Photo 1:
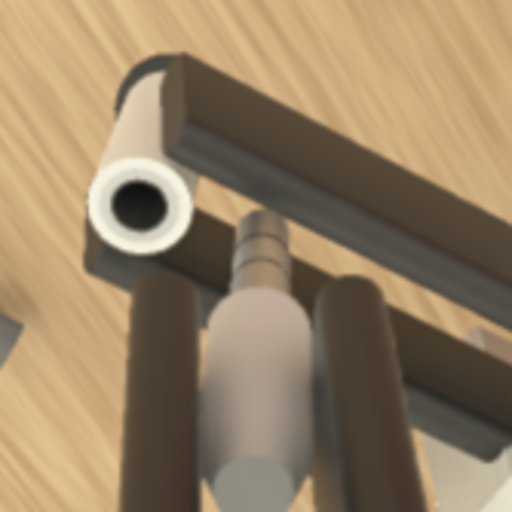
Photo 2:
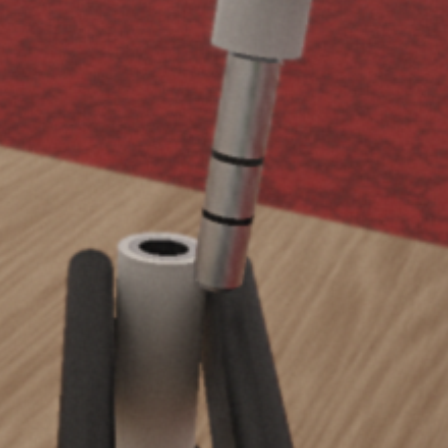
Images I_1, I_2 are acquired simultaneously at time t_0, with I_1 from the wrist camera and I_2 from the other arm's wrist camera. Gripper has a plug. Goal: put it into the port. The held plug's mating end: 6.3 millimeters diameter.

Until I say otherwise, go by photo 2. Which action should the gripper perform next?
Tilt the plug's tail end 5° left, pivoting on its leading end. Move the plug 7.0 mm left and 13.3 mm to the far side. Then push it straight in.
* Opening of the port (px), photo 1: [139, 205]
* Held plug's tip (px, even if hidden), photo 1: [262, 230]
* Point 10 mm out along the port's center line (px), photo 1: [127, 241]
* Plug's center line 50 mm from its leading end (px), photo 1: [255, 425]
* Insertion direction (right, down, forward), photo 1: [0.11, -0.37, 0.92]
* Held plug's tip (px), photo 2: [215, 285]
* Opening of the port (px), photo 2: [163, 247]
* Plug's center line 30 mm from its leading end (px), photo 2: [256, 48]
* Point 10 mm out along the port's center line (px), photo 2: [168, 177]
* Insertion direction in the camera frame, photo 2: [-0.04, 0.96, 0.27]
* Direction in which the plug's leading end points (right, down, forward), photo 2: [-0.13, 0.95, 0.27]
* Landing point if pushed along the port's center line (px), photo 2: [215, 287]
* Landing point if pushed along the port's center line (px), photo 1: [263, 229]
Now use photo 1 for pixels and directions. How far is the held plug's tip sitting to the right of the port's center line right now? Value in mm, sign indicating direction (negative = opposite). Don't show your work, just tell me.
15.0
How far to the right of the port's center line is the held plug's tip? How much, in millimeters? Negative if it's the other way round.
15.0
